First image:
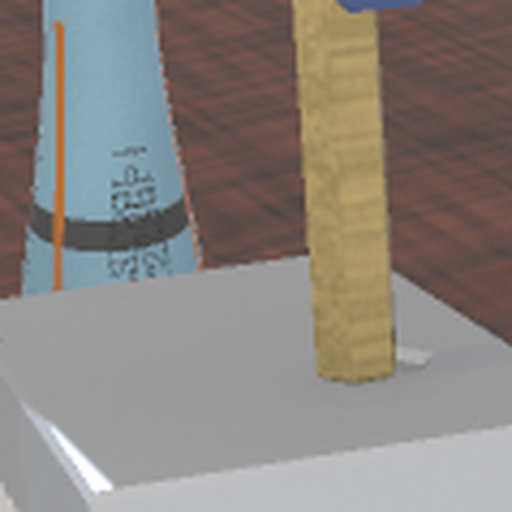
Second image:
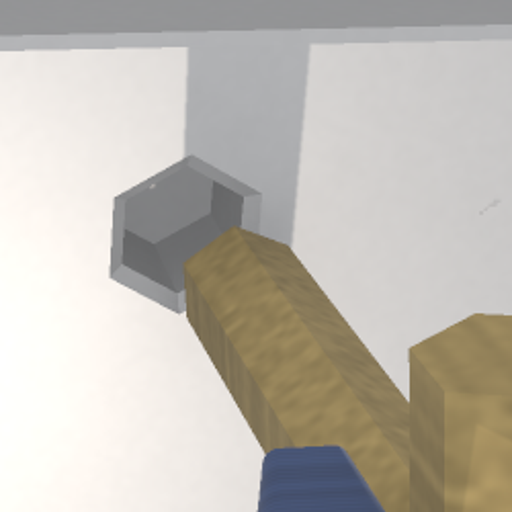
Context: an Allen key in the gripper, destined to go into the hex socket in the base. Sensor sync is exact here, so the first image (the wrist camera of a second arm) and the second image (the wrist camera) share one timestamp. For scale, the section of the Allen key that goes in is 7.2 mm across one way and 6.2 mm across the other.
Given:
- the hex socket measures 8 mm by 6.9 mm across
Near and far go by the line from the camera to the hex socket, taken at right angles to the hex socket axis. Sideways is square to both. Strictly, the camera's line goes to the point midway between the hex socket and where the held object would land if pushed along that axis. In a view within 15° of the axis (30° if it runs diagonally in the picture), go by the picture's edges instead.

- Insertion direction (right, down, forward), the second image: [-0.06, -0.49, 0.87]
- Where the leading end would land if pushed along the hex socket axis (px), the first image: (357, 375)
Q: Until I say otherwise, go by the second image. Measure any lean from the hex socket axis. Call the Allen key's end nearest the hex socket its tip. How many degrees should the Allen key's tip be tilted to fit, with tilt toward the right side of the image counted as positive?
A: 2°
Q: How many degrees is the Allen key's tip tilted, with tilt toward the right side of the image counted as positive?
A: -2°
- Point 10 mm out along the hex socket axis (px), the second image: (222, 307)
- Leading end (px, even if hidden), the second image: (235, 279)
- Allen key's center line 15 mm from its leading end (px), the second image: (309, 391)
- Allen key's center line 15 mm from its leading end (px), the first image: (346, 190)
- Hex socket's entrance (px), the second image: (185, 236)
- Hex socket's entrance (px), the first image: (377, 361)
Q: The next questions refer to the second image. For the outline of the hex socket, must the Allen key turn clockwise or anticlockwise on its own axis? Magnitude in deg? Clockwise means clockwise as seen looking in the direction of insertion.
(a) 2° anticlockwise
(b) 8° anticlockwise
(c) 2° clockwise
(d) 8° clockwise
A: d
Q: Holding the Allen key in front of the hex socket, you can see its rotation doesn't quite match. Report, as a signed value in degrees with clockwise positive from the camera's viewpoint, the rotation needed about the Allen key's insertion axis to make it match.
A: +8 degrees
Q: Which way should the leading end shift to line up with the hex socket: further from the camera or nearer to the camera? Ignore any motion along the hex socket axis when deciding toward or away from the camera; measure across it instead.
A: Nearer
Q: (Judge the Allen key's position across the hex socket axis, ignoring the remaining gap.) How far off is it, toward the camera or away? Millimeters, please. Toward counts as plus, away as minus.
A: -3.9 mm
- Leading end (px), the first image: (357, 372)
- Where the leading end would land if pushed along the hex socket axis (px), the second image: (234, 277)
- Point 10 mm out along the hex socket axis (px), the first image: (367, 242)
